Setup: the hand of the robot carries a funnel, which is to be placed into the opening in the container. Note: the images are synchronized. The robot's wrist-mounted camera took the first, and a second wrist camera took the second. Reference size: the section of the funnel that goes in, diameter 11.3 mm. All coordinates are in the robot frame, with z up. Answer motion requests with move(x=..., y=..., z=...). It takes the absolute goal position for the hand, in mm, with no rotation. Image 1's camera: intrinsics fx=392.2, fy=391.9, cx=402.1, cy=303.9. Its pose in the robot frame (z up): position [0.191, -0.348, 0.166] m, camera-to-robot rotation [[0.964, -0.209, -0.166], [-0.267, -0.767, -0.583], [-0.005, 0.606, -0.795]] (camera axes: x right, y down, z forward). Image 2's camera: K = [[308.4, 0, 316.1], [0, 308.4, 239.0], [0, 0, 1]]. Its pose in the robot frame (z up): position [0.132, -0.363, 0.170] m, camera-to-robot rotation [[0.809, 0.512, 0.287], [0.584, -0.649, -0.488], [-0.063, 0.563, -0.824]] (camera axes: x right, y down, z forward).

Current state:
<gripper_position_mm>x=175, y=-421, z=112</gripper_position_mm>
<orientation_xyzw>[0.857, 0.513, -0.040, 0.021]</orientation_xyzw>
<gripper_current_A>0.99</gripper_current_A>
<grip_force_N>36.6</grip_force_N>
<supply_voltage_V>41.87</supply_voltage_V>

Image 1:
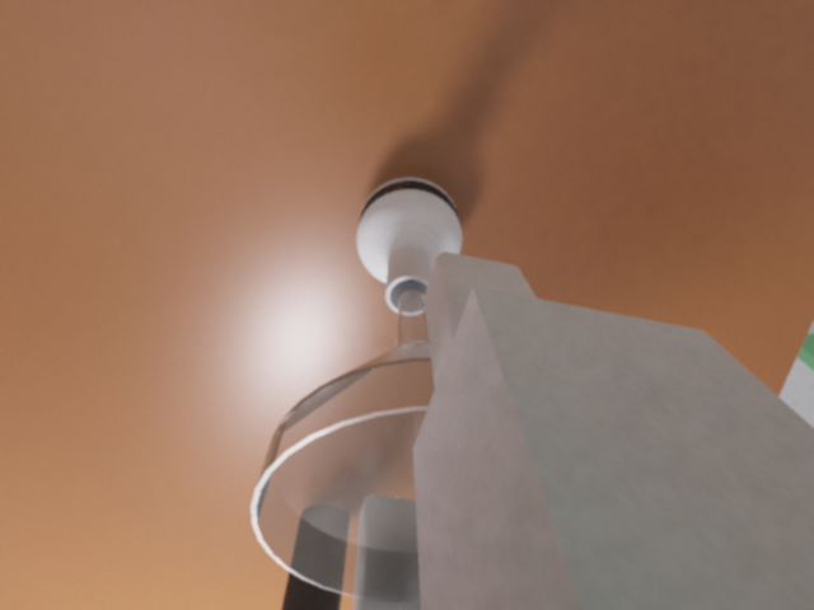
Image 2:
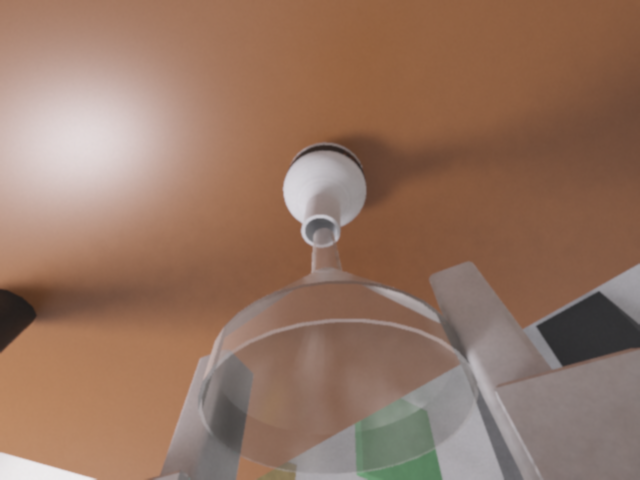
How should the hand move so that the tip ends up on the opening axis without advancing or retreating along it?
move(x=174, y=-423, z=112)

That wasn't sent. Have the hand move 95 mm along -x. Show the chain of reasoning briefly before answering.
Now at x=175, y=-421, z=112
Move by x=-95, y=0, z=0
x: 175 - 95 = 80
y: -421 + 0 = -421
z: 112 + 0 = 112
Answer: move(x=80, y=-421, z=112)
